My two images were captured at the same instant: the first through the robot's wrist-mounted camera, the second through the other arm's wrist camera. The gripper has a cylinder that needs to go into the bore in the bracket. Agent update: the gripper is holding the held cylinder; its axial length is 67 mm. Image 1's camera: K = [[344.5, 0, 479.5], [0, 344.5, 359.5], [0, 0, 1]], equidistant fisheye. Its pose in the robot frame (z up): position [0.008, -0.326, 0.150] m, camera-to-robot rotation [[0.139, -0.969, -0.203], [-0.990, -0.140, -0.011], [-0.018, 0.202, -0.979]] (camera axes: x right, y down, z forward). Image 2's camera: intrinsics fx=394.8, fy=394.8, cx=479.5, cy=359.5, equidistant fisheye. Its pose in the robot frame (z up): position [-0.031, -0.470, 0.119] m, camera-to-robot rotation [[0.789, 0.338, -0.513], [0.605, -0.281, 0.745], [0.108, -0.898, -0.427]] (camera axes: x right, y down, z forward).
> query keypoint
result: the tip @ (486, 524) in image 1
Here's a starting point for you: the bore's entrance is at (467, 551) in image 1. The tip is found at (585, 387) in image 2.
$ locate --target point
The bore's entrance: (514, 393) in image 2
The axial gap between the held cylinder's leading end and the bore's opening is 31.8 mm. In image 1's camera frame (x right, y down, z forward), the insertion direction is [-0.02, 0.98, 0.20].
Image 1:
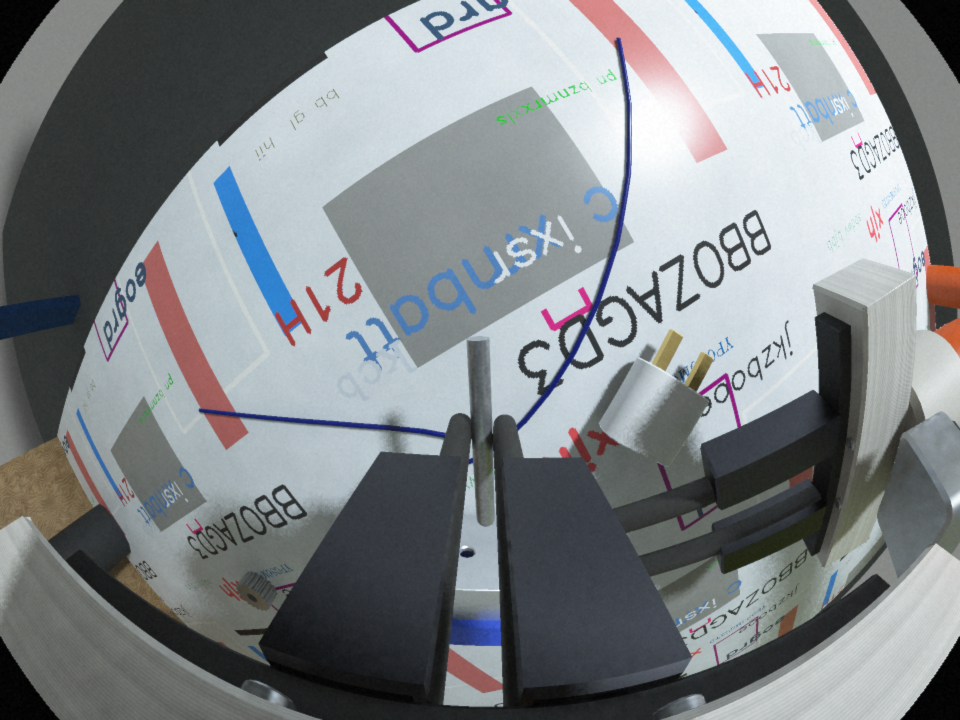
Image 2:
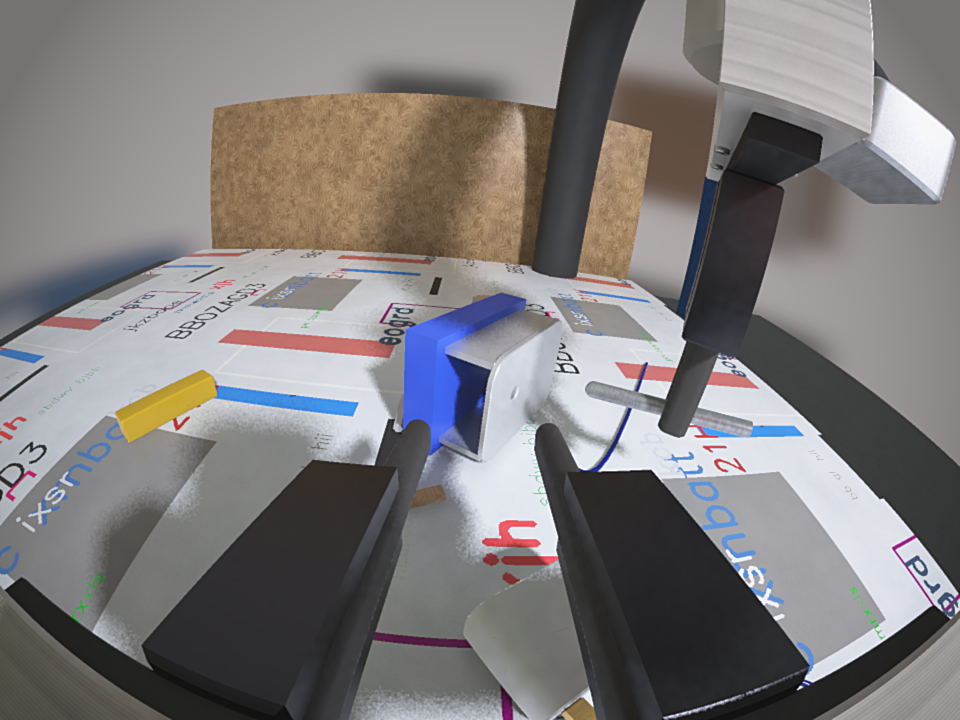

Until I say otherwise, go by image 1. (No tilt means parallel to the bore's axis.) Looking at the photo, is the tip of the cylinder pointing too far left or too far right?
It's pointing too far right.
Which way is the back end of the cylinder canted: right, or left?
It's canted left.
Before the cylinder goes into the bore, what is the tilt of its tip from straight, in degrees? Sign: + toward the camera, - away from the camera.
-3.4°
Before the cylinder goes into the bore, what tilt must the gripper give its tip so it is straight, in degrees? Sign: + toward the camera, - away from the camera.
+3.4°
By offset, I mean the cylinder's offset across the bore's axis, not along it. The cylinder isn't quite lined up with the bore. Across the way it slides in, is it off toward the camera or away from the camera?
toward
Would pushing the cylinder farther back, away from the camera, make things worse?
No
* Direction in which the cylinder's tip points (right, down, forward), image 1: [0.04, 0.96, 0.26]
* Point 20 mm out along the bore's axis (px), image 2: (555, 408)
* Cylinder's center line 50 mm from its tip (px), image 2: (709, 419)
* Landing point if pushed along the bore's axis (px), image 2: (513, 362)
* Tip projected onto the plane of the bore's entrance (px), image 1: (483, 581)
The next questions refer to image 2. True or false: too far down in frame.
False
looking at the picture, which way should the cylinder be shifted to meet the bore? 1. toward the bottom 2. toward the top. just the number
1
